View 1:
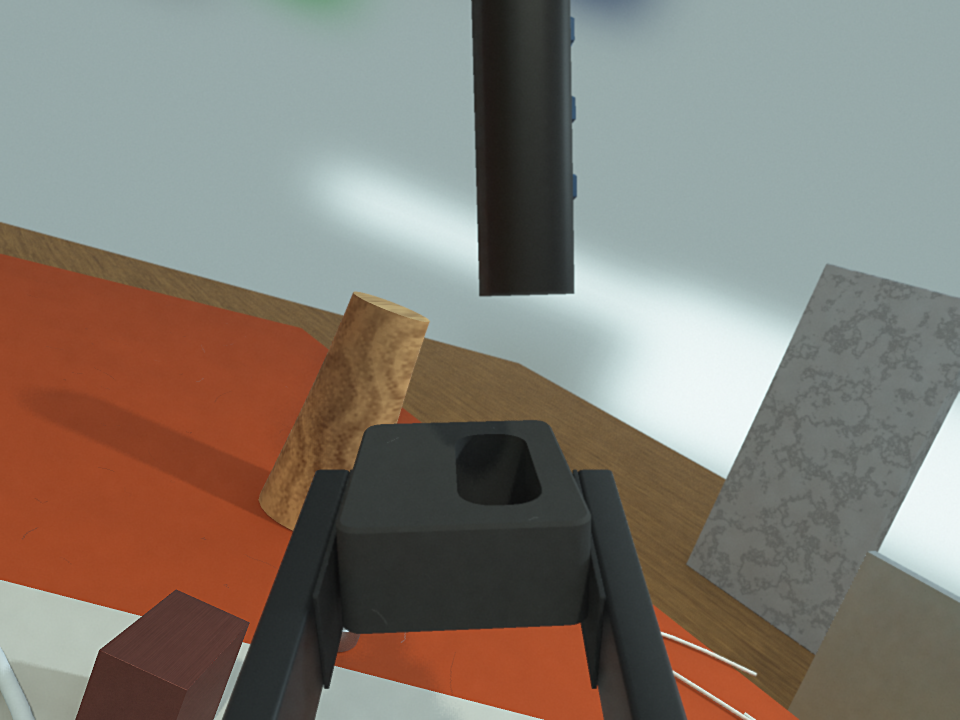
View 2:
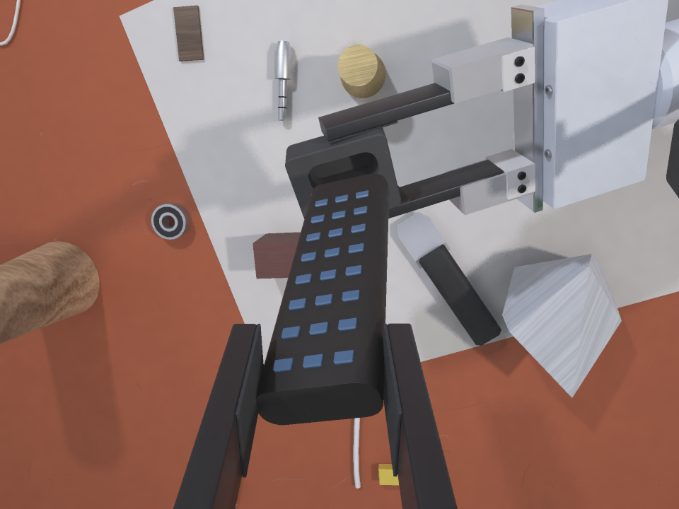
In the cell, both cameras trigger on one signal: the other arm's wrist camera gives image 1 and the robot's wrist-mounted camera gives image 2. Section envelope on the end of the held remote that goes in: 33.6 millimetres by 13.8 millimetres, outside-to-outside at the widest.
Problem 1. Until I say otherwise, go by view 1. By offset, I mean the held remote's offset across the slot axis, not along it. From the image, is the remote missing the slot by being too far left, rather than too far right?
No
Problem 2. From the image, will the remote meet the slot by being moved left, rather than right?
Yes
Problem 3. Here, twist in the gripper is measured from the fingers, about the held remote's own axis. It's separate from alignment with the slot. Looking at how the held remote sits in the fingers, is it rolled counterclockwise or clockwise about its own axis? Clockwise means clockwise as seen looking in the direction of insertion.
Counterclockwise
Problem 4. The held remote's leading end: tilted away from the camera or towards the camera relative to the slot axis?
Towards
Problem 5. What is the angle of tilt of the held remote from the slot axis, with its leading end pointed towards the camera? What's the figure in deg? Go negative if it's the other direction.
9
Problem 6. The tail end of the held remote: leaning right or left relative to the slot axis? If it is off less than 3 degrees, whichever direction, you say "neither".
neither
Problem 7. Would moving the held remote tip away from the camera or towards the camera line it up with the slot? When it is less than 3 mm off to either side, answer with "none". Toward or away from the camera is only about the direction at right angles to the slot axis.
none
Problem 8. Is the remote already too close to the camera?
Yes
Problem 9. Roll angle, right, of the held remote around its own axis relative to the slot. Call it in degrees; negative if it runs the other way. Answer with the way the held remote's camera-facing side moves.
1
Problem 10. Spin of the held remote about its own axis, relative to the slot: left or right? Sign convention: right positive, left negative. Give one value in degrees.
1
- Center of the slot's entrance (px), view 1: (494, 465)
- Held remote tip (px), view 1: (522, 295)
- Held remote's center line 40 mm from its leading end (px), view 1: (517, 59)
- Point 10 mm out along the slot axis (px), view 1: (494, 414)
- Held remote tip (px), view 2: (349, 193)
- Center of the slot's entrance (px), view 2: (343, 172)
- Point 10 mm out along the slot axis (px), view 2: (344, 181)
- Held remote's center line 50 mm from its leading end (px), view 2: (339, 263)
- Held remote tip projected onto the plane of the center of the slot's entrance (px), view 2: (345, 162)
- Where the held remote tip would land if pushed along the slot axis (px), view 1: (521, 469)
